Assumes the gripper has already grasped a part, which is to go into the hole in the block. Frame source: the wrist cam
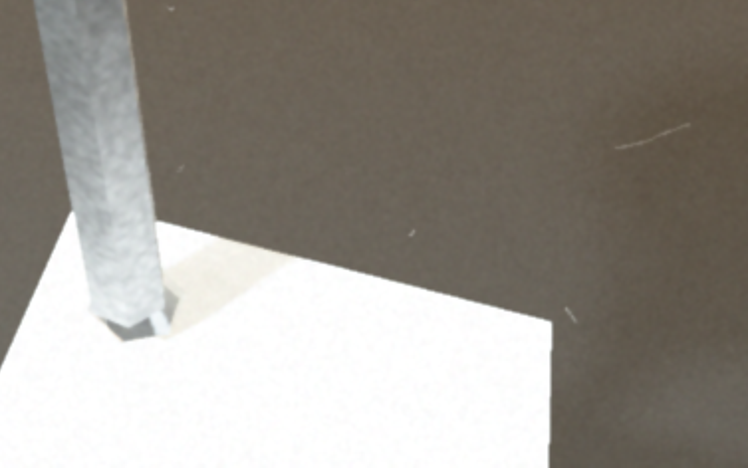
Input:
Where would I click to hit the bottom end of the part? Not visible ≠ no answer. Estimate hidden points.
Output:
[128, 296]

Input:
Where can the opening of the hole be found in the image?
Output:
[136, 301]

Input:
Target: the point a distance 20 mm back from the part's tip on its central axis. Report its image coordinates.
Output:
[104, 147]

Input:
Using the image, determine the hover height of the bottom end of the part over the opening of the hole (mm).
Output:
4

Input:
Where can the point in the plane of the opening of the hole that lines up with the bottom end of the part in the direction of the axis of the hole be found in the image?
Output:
[128, 324]

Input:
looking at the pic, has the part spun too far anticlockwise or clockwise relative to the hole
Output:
anticlockwise

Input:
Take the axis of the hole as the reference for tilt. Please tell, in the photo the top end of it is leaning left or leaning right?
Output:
left

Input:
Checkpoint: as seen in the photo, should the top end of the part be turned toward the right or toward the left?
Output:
right

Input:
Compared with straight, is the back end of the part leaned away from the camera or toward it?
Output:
Away from the camera

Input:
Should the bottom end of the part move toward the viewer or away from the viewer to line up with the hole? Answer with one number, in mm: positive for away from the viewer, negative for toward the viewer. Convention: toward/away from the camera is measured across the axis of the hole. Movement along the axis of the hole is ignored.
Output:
3

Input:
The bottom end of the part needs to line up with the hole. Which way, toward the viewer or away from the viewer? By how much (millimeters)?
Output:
3 mm away
